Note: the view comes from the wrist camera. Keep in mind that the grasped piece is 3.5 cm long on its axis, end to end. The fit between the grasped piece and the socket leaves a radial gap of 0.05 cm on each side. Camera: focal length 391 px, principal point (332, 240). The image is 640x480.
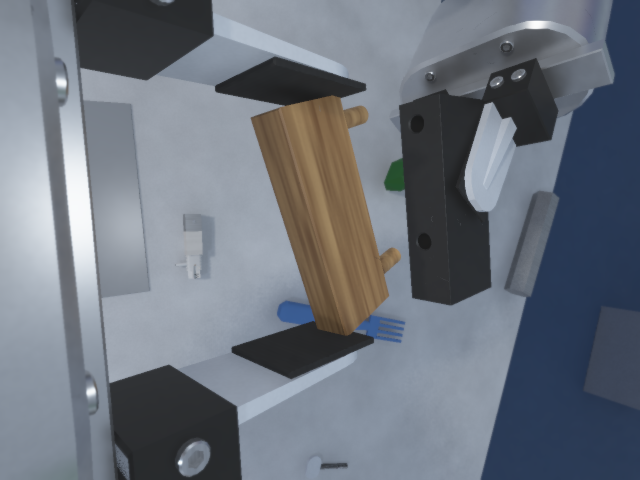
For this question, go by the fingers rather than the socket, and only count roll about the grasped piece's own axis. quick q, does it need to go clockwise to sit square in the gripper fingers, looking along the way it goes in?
yes

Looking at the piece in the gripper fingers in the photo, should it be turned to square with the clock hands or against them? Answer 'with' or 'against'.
with

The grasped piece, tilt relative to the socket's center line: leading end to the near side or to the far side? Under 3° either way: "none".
Far side

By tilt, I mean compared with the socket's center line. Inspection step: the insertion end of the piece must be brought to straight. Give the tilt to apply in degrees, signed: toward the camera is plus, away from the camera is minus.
9.1°

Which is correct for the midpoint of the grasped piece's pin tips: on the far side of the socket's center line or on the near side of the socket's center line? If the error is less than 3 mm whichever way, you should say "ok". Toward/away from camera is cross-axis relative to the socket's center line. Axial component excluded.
Near side

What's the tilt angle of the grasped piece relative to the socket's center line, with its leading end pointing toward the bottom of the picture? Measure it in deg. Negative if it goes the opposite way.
-14.1

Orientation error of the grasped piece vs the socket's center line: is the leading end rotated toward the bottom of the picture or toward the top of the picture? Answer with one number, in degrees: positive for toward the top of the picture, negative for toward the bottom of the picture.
14.1

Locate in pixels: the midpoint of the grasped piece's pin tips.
(379, 188)

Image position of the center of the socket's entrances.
(419, 184)

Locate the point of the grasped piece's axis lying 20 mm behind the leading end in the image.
(338, 211)

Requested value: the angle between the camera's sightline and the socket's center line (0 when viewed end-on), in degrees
37.2°

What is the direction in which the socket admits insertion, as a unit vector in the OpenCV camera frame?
[0.76, -0.16, 0.63]

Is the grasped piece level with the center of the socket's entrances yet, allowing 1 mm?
No

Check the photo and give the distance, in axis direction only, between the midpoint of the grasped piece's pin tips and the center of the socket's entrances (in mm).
32 mm

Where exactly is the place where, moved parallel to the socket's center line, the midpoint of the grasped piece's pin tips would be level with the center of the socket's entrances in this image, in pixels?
(442, 181)

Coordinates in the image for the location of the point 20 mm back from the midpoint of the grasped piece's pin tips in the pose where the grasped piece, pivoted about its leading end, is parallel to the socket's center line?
(326, 193)
